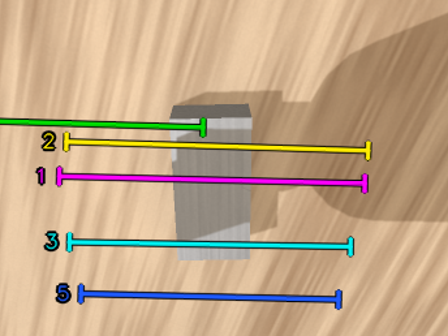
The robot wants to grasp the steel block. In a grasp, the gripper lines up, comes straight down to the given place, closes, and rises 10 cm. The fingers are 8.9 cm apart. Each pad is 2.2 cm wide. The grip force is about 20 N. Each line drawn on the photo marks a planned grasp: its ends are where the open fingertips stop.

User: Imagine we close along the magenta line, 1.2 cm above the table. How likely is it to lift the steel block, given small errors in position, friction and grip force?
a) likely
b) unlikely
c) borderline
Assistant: a
